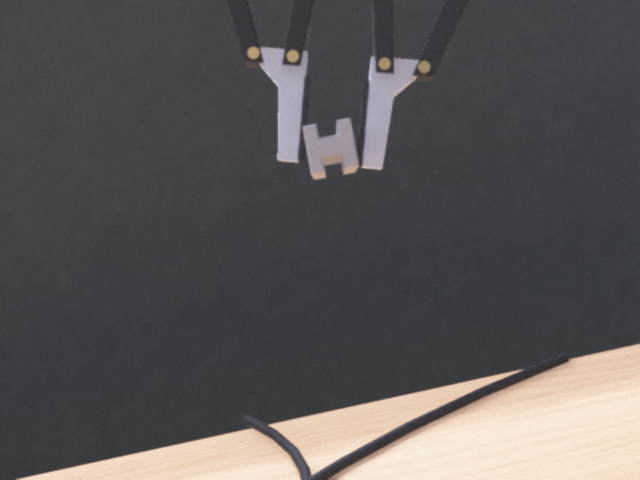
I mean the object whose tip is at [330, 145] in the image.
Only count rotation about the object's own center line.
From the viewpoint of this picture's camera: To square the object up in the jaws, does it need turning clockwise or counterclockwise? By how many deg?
15 deg clockwise
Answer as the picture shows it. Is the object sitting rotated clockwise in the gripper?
No
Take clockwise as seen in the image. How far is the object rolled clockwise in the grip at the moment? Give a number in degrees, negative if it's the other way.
-15
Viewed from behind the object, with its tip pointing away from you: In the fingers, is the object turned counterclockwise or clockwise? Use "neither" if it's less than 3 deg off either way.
Clockwise
